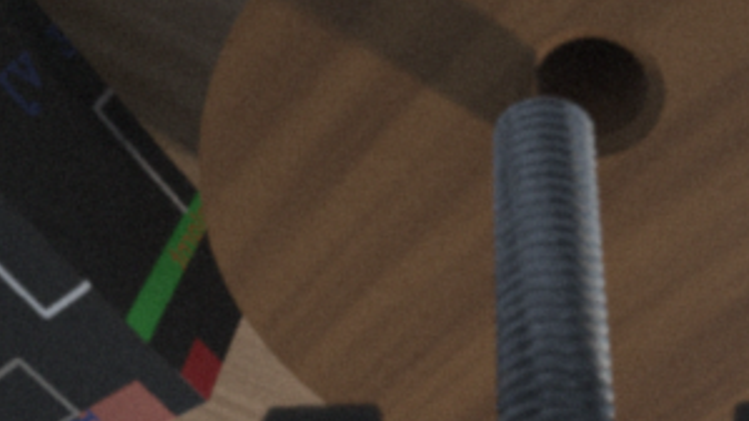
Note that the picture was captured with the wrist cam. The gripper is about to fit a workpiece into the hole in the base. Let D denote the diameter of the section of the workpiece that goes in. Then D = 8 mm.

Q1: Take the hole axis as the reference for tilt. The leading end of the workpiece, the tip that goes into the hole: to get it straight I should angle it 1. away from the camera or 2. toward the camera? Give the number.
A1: 1
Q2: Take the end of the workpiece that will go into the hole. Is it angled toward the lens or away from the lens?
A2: Toward the lens
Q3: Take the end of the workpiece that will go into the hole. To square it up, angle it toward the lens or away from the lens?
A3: Away from the lens
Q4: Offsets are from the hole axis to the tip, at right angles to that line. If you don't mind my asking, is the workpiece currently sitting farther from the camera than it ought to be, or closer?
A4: farther
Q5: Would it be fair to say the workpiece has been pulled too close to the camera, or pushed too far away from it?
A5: pushed
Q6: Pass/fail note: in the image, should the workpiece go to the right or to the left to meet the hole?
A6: To the right
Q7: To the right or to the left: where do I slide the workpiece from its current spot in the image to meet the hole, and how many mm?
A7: To the right, 3.6 mm
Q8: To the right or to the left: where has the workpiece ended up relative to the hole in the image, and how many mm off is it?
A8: To the left, 3.6 mm
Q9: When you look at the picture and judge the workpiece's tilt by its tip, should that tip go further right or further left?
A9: The tip should go further right.
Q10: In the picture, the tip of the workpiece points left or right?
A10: left
